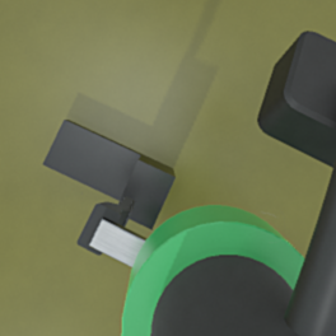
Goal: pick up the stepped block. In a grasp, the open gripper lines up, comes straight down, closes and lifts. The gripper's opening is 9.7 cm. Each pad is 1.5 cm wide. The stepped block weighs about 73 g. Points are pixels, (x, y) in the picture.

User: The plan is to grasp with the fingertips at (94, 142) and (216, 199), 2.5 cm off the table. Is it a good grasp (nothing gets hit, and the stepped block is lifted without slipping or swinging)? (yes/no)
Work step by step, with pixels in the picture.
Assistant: Way in: clear.
The fingers overlap it by 2.1 cm from their tips.
Width at the pads: 2.7 cm
Once gripped, the pads press on it head-on.
Weight: about 73 g
Center of mass: (124, 176), 2.4 cm horizontally from the middle of where it's gripped
The pads can hold that.
Answer: yes
